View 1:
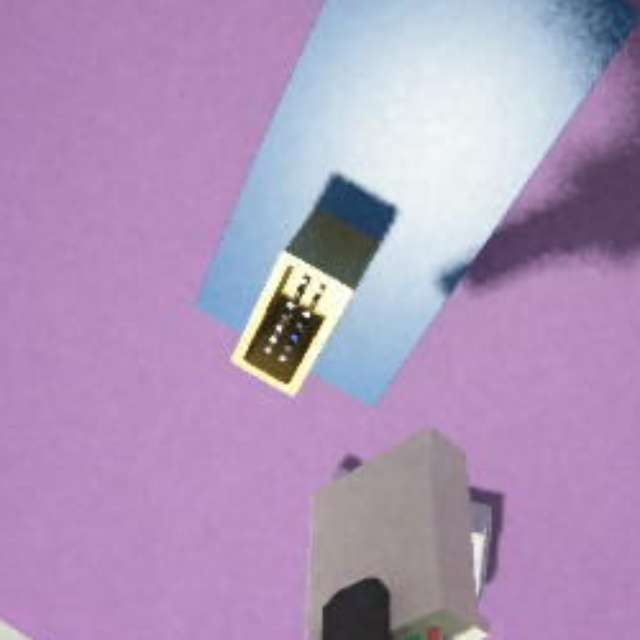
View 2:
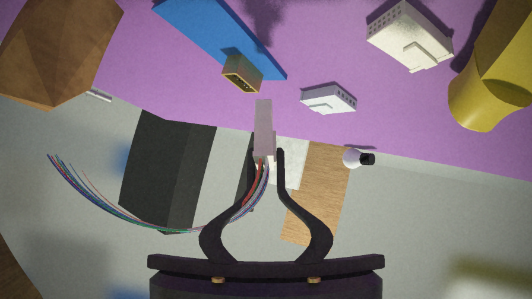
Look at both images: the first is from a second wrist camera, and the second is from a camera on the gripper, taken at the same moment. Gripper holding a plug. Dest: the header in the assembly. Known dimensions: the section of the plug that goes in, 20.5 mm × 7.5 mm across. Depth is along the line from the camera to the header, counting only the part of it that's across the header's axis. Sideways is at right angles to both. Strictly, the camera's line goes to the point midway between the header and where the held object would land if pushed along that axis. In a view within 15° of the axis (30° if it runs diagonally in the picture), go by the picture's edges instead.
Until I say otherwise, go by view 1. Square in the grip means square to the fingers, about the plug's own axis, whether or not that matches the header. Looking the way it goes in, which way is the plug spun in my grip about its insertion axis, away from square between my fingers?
Counterclockwise
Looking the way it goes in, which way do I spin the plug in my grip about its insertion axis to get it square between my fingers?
Clockwise
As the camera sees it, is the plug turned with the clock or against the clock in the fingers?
against
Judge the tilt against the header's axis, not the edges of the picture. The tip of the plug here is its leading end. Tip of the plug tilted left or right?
Left
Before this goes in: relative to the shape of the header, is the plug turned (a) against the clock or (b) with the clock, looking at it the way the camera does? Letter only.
b
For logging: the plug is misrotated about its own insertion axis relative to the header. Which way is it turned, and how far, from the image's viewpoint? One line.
clockwise 24 degrees
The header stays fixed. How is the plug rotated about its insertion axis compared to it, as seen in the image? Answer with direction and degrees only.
clockwise 24 degrees
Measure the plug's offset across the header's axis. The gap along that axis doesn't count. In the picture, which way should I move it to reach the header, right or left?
left
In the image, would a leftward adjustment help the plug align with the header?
Yes
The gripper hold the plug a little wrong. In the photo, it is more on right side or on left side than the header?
Right side
